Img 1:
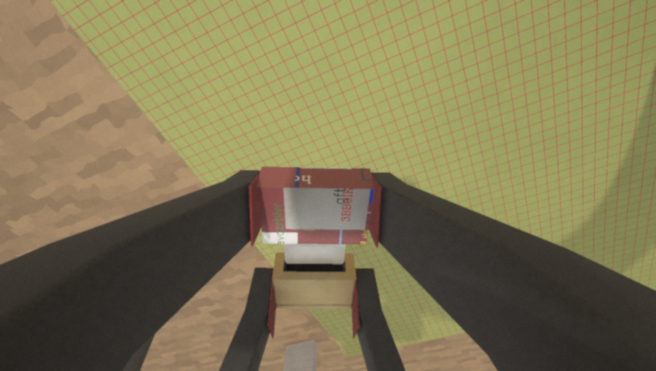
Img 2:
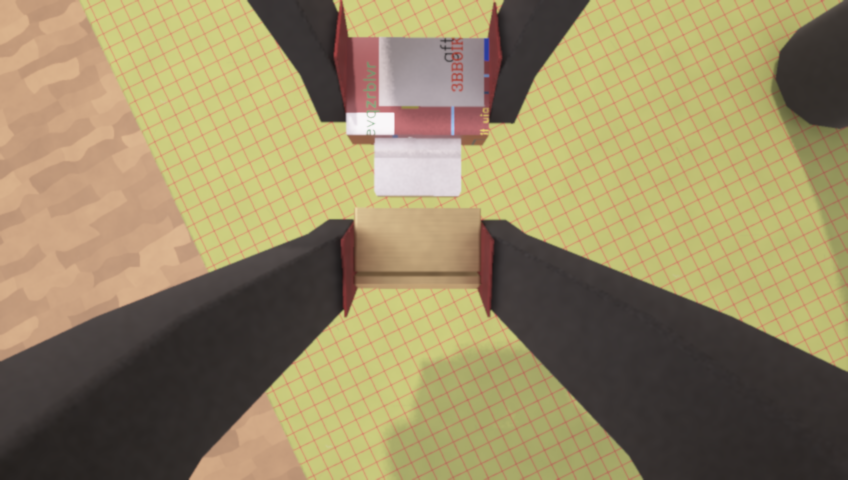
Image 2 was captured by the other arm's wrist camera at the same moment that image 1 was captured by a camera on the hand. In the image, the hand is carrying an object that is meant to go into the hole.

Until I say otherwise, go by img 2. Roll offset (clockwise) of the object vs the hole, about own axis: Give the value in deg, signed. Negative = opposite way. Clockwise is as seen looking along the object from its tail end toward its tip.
0
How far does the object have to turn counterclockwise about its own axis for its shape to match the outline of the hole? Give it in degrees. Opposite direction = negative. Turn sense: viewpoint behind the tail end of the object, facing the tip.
0
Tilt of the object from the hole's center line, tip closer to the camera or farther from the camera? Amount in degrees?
0°
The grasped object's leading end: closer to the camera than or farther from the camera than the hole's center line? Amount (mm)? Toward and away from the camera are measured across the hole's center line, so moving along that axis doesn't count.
0.0 mm
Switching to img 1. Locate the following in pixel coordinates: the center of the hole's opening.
(314, 265)
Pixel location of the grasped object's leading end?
(314, 259)
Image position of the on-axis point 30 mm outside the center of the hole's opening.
(315, 219)
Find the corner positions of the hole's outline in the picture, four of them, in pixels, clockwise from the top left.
(286, 261), (343, 261), (343, 270), (285, 270)
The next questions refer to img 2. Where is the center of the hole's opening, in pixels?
(417, 210)
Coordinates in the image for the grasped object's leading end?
(417, 196)
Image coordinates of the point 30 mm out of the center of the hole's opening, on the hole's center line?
(417, 115)
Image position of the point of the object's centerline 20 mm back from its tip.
(417, 133)
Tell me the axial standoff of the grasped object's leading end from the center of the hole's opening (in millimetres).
4.3
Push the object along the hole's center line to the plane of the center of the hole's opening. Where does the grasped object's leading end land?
(417, 210)
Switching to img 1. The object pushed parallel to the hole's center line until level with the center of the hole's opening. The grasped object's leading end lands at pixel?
(314, 265)
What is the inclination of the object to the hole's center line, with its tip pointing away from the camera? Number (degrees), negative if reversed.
0
